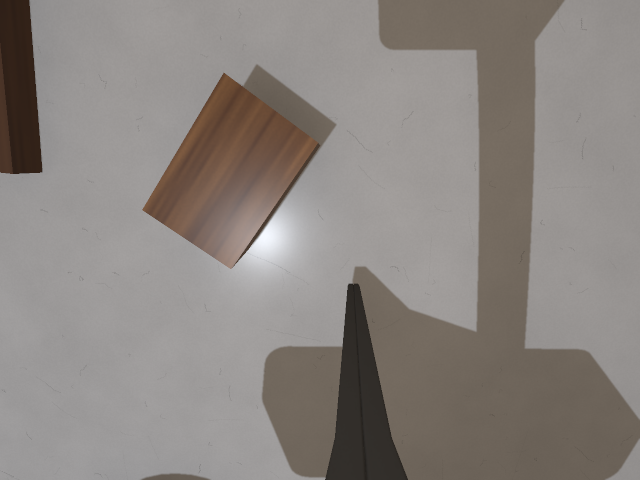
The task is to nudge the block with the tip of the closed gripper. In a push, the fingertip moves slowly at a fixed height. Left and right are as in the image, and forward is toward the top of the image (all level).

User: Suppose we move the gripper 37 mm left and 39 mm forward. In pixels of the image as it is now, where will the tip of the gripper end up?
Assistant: (258, 191)

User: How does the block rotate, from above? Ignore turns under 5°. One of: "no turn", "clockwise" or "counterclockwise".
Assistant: no turn

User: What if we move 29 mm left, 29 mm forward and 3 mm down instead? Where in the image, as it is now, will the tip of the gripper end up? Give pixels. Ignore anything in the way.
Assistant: (281, 214)
